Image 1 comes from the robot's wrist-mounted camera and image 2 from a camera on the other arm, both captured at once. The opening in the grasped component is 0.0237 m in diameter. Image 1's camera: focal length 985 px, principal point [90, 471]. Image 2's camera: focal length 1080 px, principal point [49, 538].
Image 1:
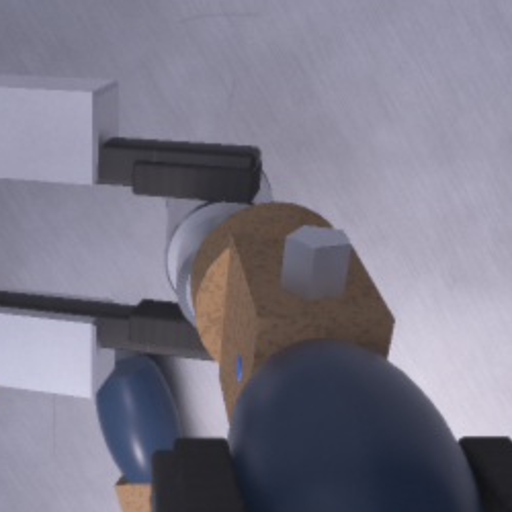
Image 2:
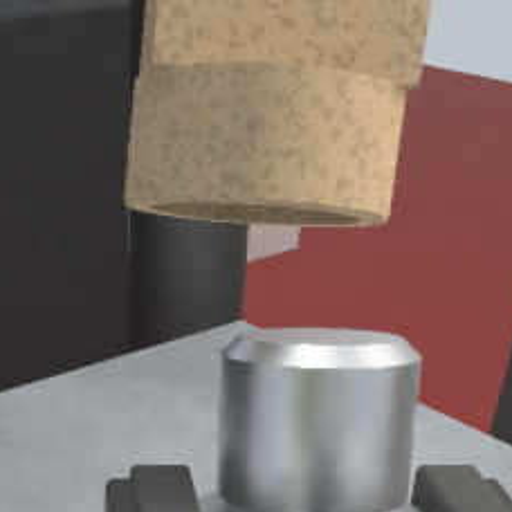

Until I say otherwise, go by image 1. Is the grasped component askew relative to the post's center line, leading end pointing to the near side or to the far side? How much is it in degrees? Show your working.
If it were straight, the grasped component would be seen about 19° from end-on
It's seen about 25° from end-on
Its back end leans 25 - 19 = 6° to the far side, so its leading end points to the near side
Final answer: 6 degrees to the near side
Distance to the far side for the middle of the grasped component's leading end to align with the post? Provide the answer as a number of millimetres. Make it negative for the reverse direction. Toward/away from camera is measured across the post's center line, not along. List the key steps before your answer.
Image 1: leading end at [268, 278], post at [230, 290]
Image 2: leading end at [253, 214], post at [320, 336]
Let g be the gap along the axis, d the offset away from image 1's camera, and s the offset to the right in image 1
s ≈ 7.6 mm
In image 1 it looks -1.2 mm out along the axis: 0.33 g + 0.94 d - 0.05 s = -1.2
In image 2 it looks 13.4 mm out along the axis: 0.99 g + 0.05 d + 0.09 s = 13.4
Solving: g = 13.1 mm, d = -5.5 mm
Final answer: 5.5
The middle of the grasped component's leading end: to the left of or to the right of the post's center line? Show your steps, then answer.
Leading end at [268, 278], post at [230, 290]
Gap along the axis ≈ 13.0 mm
Pushed straight on, it lands at [263, 257]
Its miss has a component of 38.4 px right
Scale that way ≈ 5.08 px/mm
Offset = 38.4 / 5.08 = 7.6 mm
Final answer: right
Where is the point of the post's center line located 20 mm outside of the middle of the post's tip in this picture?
[235, 326]
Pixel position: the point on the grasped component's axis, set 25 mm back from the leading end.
[289, 338]
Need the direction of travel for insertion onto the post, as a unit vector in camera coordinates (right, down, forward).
[0.08, -0.49, 0.87]
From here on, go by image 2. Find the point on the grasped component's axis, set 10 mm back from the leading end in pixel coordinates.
[264, 121]
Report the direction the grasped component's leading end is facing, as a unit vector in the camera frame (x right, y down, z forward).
[-0.08, 0.97, 0.22]
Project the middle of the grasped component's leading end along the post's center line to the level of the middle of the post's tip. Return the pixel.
[247, 330]
